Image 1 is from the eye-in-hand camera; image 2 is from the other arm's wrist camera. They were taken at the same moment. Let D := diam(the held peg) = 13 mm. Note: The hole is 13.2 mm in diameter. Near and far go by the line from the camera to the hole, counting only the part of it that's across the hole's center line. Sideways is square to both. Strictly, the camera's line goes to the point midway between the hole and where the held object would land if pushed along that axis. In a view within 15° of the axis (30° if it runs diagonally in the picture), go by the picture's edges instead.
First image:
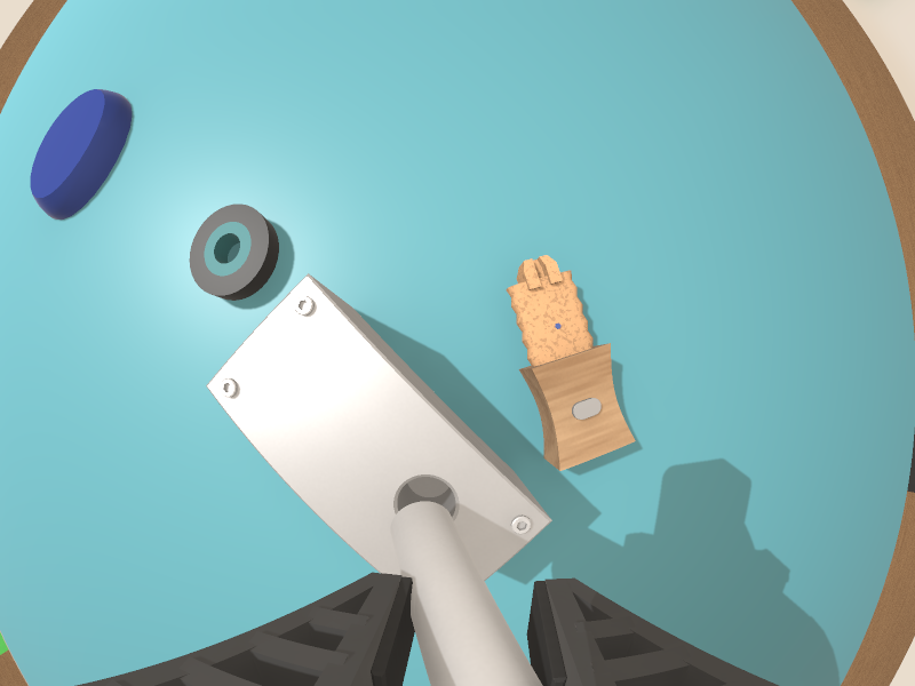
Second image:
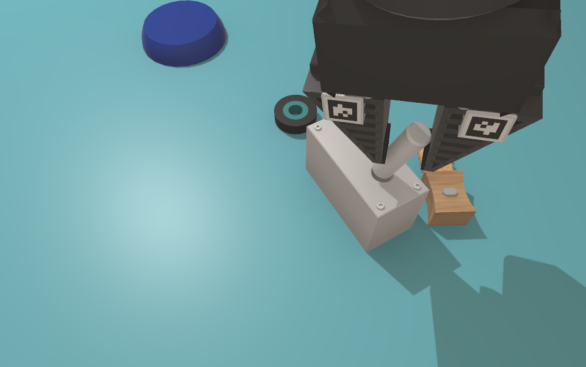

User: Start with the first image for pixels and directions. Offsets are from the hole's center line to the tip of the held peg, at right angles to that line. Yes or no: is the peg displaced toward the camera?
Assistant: No

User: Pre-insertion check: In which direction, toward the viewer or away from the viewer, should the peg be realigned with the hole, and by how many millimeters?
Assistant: Toward the viewer, 2.2 mm

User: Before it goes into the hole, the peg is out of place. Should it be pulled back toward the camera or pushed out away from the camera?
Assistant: Pulled back

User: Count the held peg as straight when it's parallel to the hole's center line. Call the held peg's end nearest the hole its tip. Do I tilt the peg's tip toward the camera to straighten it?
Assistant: No.

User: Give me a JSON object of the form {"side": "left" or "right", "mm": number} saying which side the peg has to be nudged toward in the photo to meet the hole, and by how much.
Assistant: {"side": "right", "mm": 0.7}

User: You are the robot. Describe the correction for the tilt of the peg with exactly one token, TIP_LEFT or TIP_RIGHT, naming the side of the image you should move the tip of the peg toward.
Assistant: TIP_RIGHT
